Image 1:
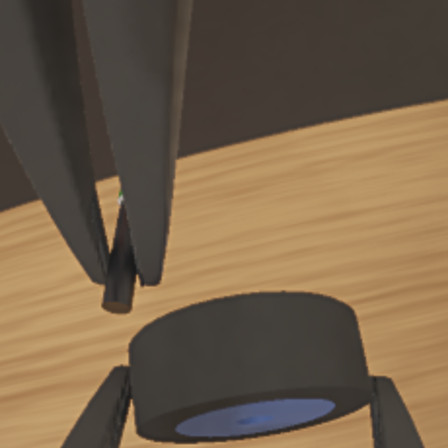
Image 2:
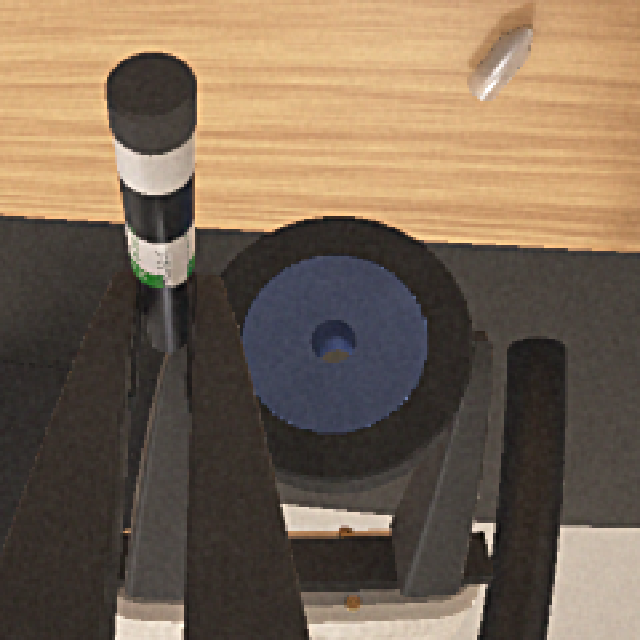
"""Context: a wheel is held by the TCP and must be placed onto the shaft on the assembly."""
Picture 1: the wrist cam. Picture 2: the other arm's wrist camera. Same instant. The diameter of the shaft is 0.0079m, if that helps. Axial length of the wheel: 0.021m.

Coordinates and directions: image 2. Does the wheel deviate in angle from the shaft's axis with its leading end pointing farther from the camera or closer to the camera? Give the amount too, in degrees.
closer, 5°
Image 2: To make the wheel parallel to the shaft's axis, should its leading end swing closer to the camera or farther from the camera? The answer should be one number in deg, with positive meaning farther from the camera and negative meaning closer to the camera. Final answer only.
5
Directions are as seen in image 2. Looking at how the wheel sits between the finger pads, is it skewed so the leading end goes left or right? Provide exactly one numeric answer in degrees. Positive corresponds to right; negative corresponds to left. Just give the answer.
-11
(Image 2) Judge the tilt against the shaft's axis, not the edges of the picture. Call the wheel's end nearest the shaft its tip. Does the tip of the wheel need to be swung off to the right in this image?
Yes.
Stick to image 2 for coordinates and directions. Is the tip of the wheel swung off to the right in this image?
No.
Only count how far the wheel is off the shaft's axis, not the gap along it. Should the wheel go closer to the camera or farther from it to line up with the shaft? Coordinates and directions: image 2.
Closer
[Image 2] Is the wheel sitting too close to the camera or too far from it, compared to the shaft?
Too far
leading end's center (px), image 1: (242, 337)
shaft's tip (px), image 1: (116, 308)
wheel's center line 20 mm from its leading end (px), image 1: (255, 417)
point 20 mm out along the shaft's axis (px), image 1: (105, 384)
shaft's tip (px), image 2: (168, 333)
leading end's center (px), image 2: (333, 340)
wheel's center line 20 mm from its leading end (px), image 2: (337, 368)
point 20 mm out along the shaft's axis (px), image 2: (171, 367)
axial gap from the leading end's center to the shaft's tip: 5.7 mm
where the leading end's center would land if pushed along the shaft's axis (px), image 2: (338, 330)
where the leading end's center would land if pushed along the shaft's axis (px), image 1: (244, 315)
